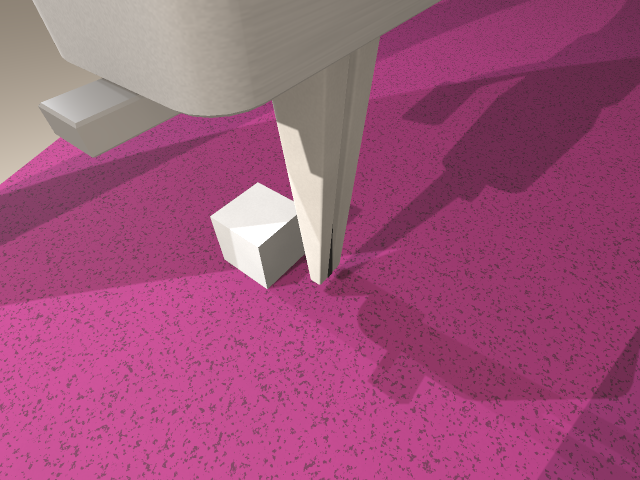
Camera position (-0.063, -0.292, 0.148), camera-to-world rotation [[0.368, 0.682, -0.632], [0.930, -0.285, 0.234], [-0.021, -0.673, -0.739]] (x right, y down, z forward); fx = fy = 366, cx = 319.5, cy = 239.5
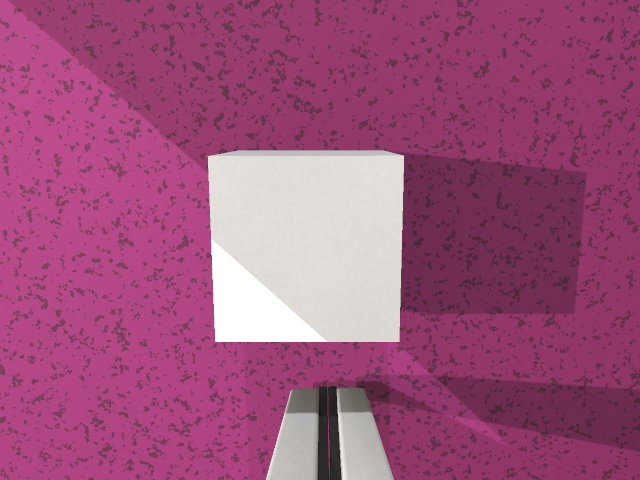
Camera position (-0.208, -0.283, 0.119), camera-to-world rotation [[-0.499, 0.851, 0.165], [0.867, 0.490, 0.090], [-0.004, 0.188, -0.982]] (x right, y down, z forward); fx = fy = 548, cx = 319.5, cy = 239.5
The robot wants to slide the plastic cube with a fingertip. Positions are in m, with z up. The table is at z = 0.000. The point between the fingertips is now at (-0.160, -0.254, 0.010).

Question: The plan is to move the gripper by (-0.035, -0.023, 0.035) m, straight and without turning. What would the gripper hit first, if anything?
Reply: The plastic cube

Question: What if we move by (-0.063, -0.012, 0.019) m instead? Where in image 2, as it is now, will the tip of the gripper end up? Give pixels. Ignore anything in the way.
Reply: (462, 106)
